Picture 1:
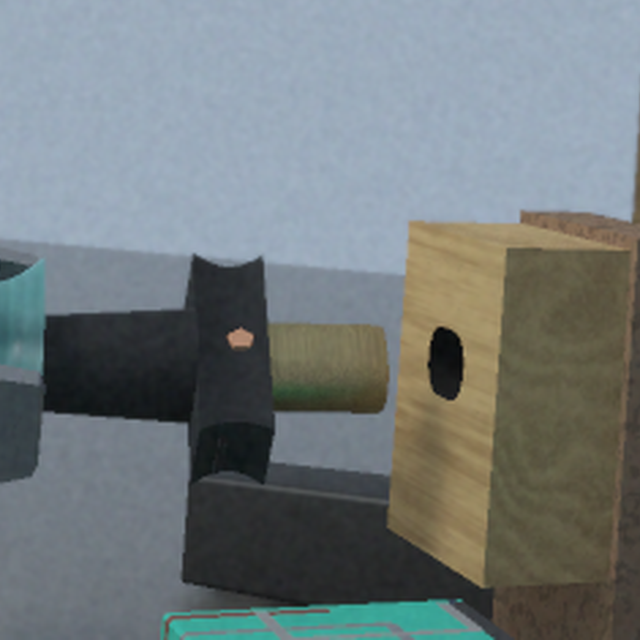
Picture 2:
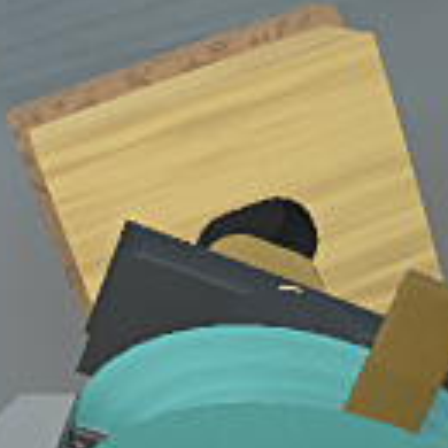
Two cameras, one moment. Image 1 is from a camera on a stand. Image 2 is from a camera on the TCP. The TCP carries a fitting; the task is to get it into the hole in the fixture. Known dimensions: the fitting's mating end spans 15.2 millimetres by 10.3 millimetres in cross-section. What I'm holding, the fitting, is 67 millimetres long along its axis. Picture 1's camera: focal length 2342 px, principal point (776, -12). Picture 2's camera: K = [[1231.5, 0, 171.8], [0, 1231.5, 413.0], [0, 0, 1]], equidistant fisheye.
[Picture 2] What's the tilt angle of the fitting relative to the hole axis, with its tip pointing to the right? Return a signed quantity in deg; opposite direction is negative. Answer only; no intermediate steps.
+8.6

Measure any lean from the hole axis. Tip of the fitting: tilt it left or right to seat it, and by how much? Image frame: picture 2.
Left by 8.6°

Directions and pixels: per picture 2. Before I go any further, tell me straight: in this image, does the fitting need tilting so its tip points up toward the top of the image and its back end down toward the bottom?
No

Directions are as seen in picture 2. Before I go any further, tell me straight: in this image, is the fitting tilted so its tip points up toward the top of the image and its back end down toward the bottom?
Yes

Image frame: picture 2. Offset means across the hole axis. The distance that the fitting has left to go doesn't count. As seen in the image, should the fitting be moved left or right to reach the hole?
Right

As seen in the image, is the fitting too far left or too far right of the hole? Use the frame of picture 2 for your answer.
Too far left

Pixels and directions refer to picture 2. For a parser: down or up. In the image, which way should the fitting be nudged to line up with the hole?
up

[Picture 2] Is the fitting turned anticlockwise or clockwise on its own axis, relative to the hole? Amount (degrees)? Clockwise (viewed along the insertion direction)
39.4 deg clockwise

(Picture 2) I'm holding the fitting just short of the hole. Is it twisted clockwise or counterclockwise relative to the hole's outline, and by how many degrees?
Clockwise, 39.4 degrees.
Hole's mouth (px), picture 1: (445, 363)
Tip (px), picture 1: (382, 368)
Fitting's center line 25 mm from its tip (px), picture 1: (223, 366)
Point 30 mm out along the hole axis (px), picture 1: (264, 363)
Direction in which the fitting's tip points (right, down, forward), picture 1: [0.94, 0.07, 0.33]
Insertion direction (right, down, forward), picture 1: [0.88, 0.07, 0.48]
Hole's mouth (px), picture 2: (256, 247)
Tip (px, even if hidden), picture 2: (259, 282)
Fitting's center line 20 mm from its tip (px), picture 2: (272, 340)
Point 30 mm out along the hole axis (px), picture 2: (319, 312)
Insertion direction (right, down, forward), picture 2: [-0.15, -0.35, 0.93]
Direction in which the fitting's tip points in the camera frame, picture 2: [0.00, -0.40, 0.92]
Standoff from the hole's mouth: 10 mm
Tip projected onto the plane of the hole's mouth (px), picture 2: (242, 262)
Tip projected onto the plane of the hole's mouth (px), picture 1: (440, 368)

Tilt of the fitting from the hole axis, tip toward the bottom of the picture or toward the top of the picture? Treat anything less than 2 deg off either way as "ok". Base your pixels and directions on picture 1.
ok

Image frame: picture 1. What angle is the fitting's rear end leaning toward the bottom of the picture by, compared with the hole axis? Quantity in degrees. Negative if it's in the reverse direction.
-1.2

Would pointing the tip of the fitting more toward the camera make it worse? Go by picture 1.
Yes
